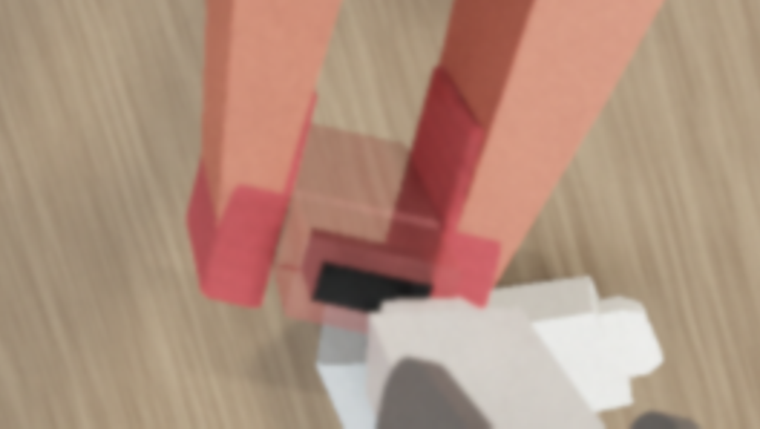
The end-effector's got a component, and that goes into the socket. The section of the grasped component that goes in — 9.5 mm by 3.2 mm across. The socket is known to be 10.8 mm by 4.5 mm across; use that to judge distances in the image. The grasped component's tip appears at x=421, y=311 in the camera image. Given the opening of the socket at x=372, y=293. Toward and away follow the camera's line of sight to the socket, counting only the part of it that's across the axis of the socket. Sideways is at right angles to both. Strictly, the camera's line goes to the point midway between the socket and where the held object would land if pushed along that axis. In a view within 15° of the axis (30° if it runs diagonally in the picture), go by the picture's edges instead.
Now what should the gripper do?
Swing the component's back end 5° left and 4° towards the camera, pivoting on its leading end. Turn it 13° clockwise, as seen from its back end. Move the component 3.7 mm left and 2.5 mm towards the camera. Then slide it straight in.
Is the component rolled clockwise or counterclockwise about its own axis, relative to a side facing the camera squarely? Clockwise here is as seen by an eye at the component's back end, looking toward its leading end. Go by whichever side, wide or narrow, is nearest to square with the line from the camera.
clockwise
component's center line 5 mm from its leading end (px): x=440, y=347
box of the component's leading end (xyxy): [383, 298, 460, 324]
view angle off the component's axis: 41°
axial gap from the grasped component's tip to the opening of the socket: 1.1 mm
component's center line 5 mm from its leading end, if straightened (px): x=434, y=346
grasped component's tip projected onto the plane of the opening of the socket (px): x=418, y=304
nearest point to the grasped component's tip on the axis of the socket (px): x=374, y=300
